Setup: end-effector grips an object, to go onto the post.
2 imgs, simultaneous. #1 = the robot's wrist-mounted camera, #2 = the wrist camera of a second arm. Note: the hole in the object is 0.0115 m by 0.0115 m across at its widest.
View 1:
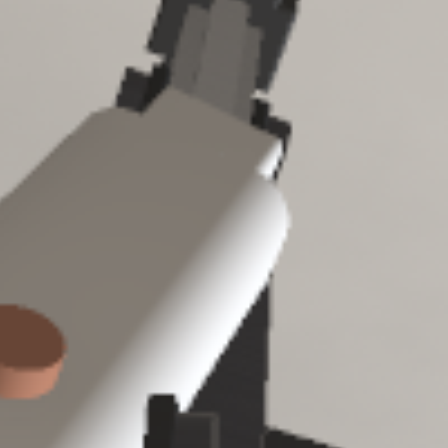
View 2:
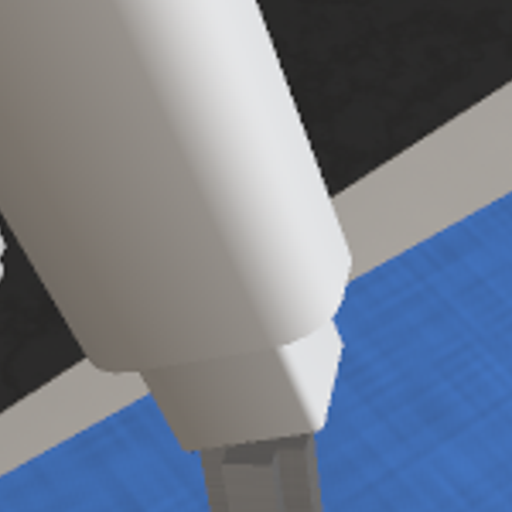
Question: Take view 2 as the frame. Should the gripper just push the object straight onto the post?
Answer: Not yet. Swing the object's tail end 15° right and 3° farther from the camera, pivoting on its leading end. Shift the object 1 mm left and 1 mm closer to the camera. Then push it straight on.
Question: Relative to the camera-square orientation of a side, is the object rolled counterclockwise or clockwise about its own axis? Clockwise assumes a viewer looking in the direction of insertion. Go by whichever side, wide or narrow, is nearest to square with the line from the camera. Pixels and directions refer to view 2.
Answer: clockwise
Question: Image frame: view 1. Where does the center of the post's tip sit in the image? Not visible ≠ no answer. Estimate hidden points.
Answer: (196, 159)
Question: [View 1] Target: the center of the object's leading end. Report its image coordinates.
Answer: (206, 166)
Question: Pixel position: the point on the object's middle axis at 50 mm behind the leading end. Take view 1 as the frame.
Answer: (16, 400)
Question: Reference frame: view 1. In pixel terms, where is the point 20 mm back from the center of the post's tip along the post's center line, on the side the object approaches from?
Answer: (181, 234)
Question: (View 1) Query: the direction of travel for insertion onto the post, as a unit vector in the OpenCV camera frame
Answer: [0.01, -0.50, 0.87]
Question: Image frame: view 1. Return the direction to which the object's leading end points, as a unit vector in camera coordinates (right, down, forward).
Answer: [0.26, -0.50, 0.82]
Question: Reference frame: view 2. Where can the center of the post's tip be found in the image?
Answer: (256, 434)
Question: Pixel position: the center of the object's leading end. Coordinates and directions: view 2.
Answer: (265, 396)
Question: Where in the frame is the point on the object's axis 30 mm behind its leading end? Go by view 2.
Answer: (133, 119)
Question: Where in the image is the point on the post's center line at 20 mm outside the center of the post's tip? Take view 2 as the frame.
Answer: (230, 252)
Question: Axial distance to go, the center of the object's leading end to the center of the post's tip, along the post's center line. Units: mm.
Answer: 4 mm
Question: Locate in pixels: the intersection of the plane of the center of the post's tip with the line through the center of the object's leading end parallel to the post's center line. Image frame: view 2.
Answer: (269, 428)
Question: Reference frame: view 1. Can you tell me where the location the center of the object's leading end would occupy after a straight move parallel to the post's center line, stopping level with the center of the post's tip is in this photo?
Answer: (208, 153)
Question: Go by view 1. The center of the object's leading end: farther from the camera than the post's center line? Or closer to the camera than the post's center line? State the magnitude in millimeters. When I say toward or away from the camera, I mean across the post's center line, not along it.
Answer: closer, 1 mm
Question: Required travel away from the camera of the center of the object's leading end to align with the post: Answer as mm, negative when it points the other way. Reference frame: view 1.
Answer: +1
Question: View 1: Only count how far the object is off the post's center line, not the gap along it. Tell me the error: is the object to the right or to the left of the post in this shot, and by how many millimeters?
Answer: To the right, 1 millimeter
